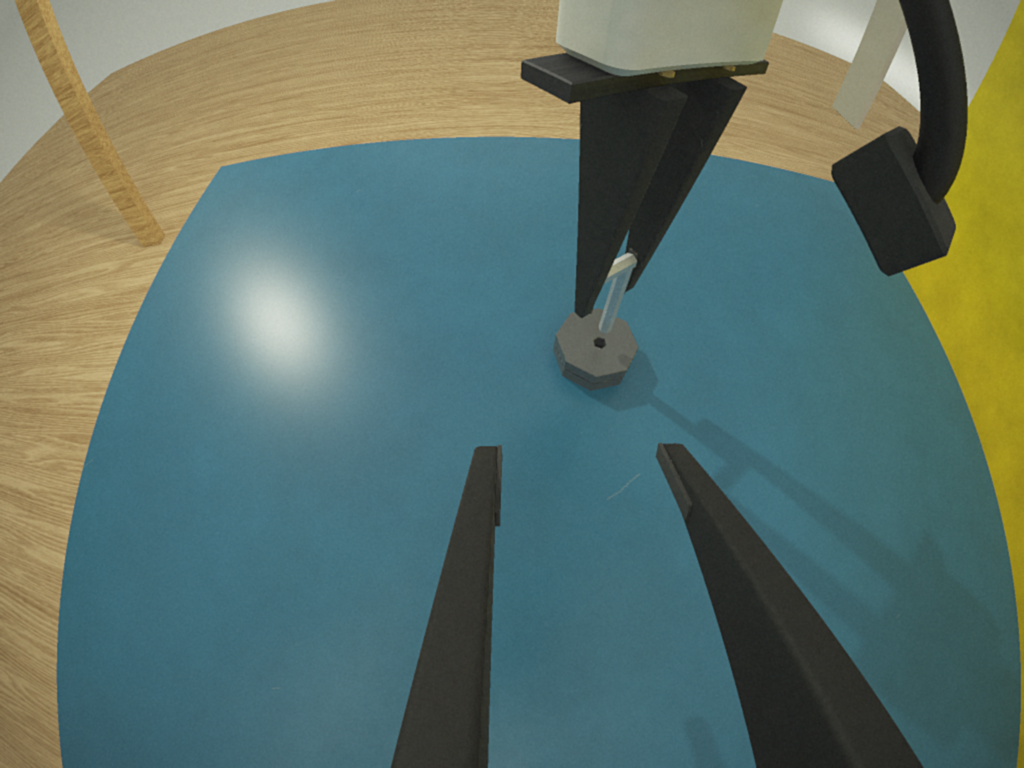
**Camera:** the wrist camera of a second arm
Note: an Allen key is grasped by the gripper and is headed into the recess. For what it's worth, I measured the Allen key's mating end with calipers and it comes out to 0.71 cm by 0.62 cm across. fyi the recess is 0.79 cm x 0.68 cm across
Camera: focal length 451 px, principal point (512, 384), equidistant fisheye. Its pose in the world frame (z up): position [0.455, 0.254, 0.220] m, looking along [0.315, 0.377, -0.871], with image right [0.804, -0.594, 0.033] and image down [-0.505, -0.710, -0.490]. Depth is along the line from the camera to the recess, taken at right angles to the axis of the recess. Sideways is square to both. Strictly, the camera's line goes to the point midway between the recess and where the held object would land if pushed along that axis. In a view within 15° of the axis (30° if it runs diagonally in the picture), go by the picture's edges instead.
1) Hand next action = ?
It's lined up and straight, so guide it straight in.
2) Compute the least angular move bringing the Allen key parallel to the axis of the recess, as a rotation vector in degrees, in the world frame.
[0, 0, 0]
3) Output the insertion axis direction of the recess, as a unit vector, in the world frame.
[0.00, 0.00, -1.00]
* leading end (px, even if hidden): (604, 328)
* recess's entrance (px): (600, 342)
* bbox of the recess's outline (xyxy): [593, 337, 606, 348]
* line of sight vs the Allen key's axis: 39 deg
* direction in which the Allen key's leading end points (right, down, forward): [-0.03, 0.49, 0.87]
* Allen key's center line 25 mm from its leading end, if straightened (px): (614, 299)
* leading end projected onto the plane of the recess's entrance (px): (600, 342)
